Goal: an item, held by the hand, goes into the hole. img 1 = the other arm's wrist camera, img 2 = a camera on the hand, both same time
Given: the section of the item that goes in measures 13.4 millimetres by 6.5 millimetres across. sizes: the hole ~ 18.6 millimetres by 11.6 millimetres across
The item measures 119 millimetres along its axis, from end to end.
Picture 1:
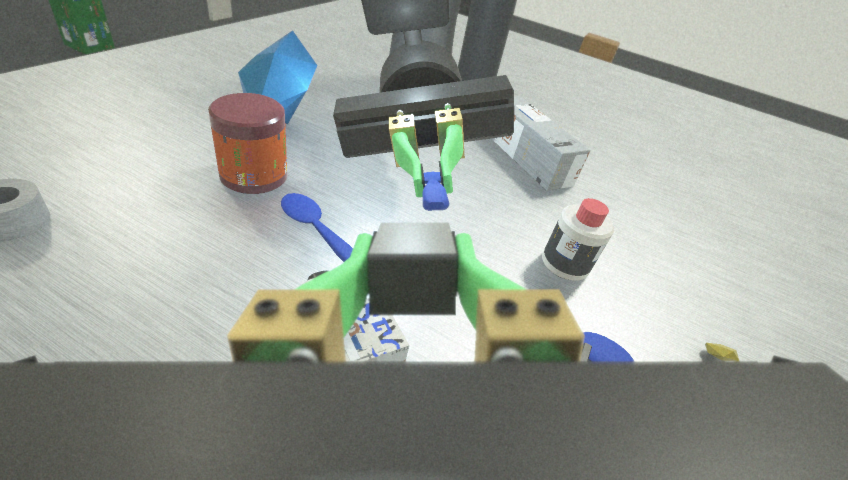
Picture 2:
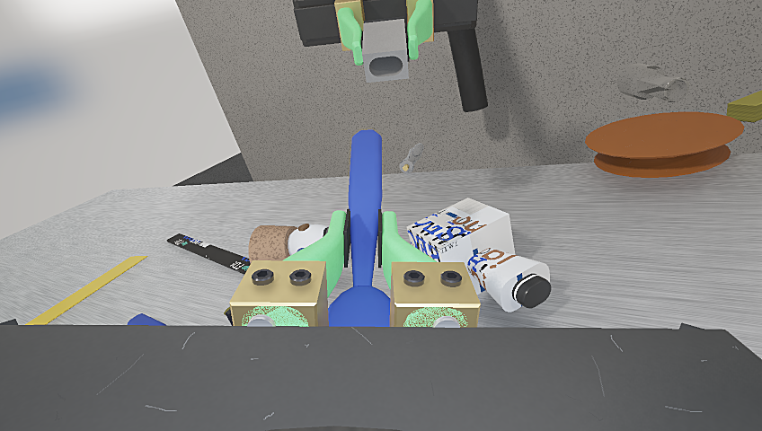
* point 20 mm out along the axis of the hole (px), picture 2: (386, 87)
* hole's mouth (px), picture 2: (386, 66)

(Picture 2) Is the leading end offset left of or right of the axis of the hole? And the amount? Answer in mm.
left, 9 mm

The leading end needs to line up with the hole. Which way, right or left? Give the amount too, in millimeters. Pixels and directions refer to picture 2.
right, 9 mm
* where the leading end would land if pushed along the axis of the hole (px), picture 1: (440, 239)
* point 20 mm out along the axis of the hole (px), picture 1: (416, 231)
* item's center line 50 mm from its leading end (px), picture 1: (433, 188)
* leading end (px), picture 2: (366, 133)
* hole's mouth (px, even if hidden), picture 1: (415, 245)

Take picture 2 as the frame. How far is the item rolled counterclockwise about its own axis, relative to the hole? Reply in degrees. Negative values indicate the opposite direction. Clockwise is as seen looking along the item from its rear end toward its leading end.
-2
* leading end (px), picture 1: (436, 205)
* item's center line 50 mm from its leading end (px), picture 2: (364, 219)
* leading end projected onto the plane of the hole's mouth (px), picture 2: (369, 64)

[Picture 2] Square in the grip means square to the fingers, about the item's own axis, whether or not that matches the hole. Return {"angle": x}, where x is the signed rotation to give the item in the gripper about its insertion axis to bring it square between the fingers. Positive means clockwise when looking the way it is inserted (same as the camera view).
{"angle": 5}

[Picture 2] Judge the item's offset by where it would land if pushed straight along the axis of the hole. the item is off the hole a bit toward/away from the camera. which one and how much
toward, 1 mm

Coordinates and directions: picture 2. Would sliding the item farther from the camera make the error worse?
No
